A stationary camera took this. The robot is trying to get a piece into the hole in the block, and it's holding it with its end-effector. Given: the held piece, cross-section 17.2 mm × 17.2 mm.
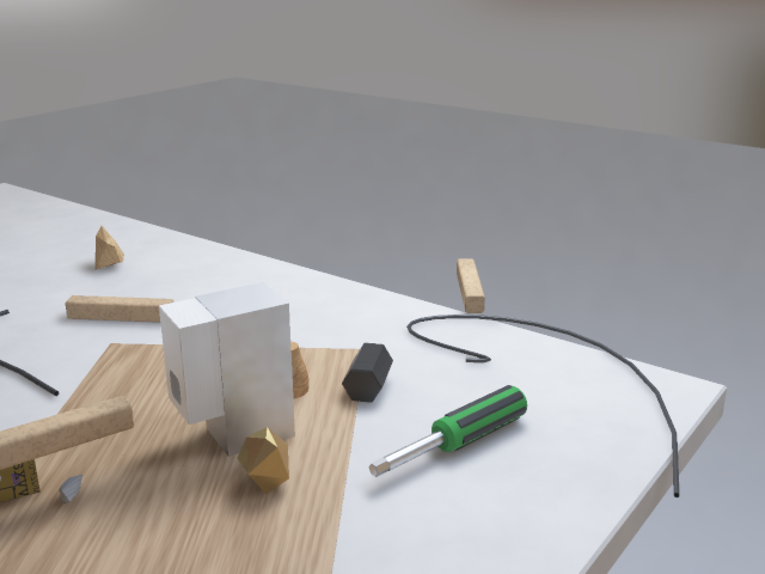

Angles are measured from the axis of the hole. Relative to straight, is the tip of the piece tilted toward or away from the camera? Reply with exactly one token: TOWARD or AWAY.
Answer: AWAY
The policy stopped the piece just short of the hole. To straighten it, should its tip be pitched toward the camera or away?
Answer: Its tip should be pitched toward the camera.
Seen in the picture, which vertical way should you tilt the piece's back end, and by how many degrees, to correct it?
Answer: Up, 2°
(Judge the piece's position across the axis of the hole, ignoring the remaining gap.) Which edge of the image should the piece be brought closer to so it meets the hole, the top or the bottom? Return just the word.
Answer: top
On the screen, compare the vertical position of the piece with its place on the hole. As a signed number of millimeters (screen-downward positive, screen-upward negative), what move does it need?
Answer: -7 mm
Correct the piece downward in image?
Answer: No
